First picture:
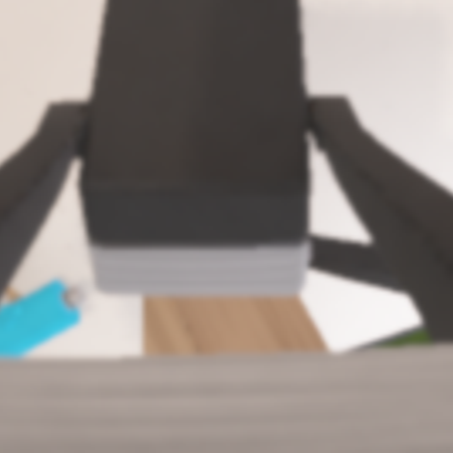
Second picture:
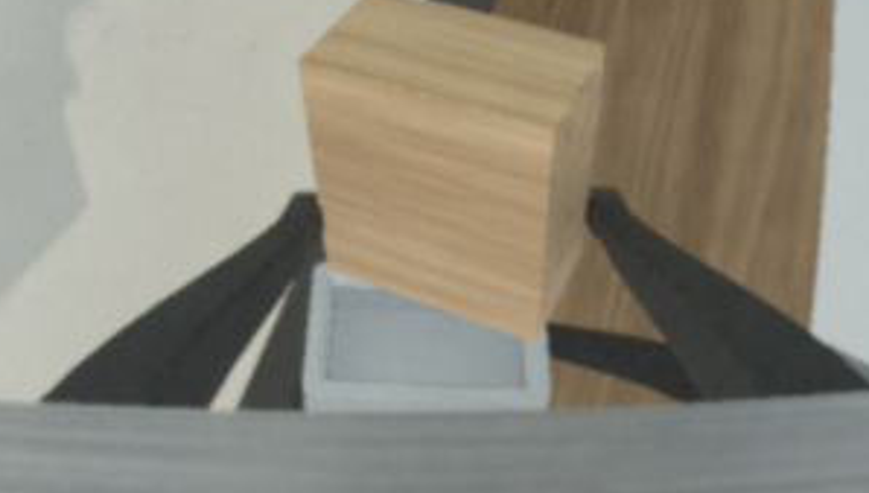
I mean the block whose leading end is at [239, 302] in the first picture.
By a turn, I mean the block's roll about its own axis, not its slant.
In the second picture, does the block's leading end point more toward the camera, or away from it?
away
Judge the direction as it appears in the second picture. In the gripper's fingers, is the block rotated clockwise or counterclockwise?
clockwise
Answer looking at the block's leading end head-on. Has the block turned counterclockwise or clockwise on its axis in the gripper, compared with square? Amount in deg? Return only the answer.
26 degrees counterclockwise
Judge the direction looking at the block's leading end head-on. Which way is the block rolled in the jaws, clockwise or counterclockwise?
counterclockwise
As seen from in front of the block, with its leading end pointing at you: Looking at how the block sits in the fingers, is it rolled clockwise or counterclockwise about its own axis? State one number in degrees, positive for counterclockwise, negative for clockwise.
26
